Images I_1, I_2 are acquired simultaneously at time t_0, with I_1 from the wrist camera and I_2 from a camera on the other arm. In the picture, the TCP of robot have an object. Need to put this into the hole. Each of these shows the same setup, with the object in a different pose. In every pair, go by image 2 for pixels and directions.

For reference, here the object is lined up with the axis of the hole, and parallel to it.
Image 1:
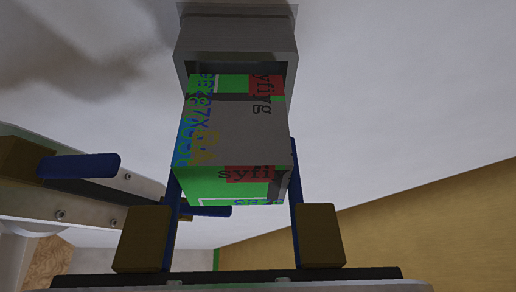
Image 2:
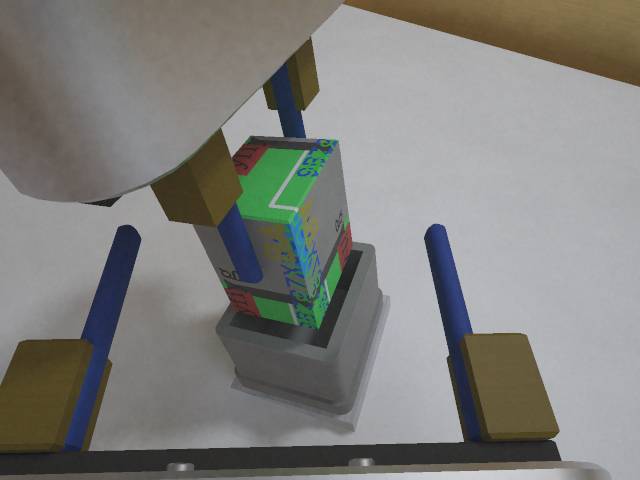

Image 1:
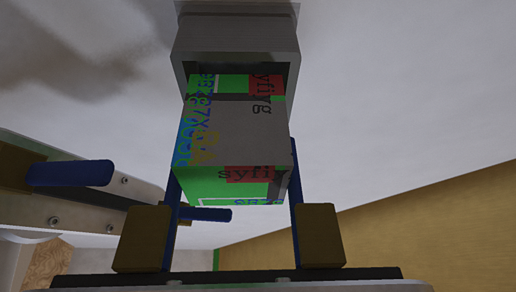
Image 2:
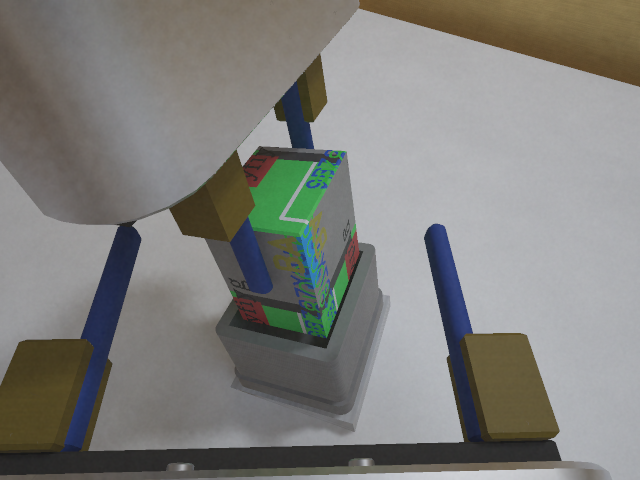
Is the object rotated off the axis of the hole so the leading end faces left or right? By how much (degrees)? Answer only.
0.1° right

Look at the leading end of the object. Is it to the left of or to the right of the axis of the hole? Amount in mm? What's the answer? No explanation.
2.3 mm right
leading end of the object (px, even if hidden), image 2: x=304, y=285
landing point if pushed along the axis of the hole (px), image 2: x=305, y=287
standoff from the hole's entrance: 1.5 mm
